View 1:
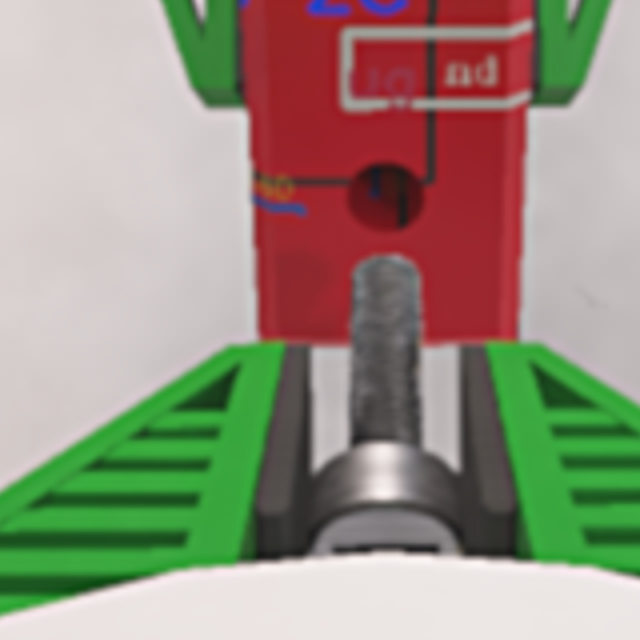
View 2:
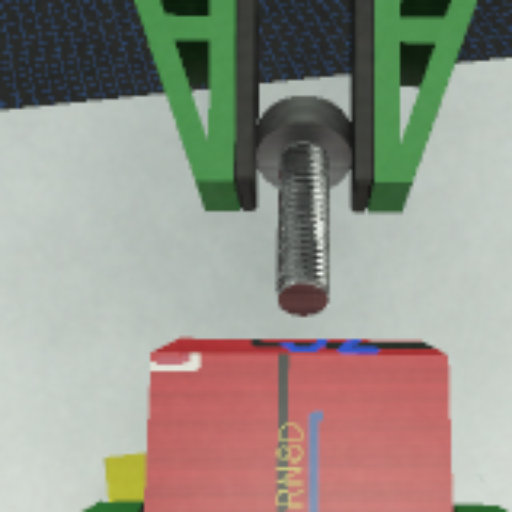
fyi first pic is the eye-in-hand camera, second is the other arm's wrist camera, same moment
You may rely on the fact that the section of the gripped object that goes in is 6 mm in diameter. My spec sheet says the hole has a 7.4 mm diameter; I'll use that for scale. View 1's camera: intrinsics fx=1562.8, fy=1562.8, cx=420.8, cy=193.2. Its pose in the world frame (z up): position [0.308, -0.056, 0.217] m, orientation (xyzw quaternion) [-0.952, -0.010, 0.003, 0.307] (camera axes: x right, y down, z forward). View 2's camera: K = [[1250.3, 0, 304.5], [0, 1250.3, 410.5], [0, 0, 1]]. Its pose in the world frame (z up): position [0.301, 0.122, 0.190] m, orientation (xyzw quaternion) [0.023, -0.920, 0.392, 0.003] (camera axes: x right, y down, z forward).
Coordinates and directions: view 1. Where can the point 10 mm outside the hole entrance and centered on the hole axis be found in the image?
(385, 247)
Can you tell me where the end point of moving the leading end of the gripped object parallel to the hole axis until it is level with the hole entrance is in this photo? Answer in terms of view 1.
(385, 211)
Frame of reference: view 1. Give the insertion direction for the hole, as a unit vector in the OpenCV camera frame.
[-0.02, -0.43, 0.90]
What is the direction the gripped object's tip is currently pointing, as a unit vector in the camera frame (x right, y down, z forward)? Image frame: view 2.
[-0.01, 0.81, -0.58]
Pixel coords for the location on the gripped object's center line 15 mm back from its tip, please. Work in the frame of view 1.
(385, 416)
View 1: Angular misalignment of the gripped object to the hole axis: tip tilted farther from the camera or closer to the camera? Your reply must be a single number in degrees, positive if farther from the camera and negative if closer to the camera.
-18
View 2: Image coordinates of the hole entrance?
(301, 408)
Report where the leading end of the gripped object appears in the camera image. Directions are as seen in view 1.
(385, 277)
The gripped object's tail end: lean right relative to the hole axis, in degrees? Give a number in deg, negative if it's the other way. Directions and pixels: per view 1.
0
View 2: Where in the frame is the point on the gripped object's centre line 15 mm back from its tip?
(303, 201)
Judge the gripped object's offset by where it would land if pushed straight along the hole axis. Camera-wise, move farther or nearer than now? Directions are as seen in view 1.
Nearer
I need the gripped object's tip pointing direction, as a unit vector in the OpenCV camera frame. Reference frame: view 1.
[-0.02, -0.69, 0.72]
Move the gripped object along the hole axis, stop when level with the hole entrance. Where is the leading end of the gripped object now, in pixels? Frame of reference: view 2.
(301, 412)
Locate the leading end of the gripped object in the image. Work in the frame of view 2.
(302, 300)
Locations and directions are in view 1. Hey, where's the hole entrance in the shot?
(385, 197)
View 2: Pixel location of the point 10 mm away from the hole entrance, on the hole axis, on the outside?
(302, 319)
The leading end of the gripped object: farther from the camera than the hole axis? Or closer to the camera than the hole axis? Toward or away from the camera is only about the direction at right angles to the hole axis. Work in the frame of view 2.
Farther
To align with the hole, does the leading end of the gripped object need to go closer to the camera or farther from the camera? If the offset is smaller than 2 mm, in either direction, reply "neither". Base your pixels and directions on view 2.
neither
